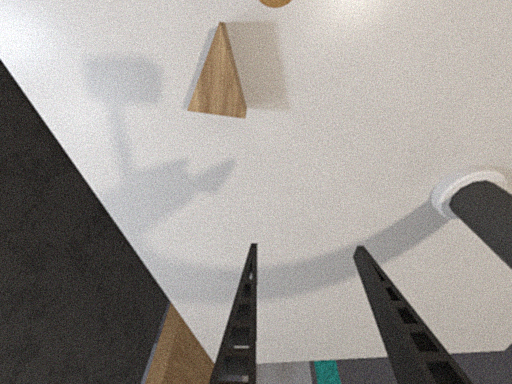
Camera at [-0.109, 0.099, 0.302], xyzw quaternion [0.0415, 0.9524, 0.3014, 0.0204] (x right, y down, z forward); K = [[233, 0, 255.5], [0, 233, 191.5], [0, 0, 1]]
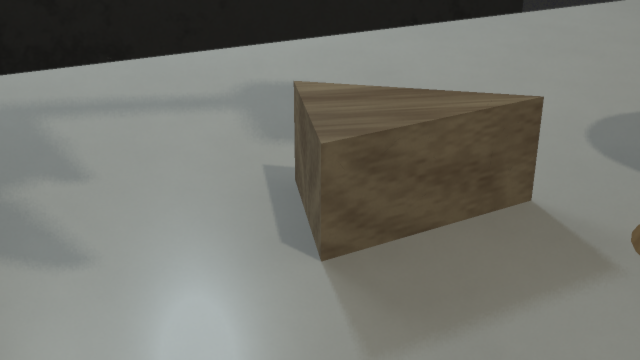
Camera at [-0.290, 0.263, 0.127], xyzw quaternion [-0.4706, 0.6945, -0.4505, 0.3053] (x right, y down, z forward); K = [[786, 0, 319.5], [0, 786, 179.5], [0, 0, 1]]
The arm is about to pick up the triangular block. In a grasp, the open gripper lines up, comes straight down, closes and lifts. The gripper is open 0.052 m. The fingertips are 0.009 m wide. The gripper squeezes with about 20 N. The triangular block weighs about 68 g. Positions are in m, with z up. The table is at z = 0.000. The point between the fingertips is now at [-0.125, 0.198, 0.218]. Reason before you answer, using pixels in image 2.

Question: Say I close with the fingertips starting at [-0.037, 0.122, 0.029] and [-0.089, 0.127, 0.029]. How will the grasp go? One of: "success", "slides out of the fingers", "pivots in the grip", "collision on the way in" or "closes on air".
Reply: Open fingertips: [417, 109] and [477, 159]
Their height above the table: 0.029 m
Way in: clear.
The fingers overlap it by 0.012 m from their tips.
Width at the pads: 0.030 m
Once gripped, the pads press on it about 20° from head-on.
Weight: about 68 g
Center of mass: [385, 159], 0.022 m horizontally from the middle of where it's gripped
The pads can hold that.
Answer: success
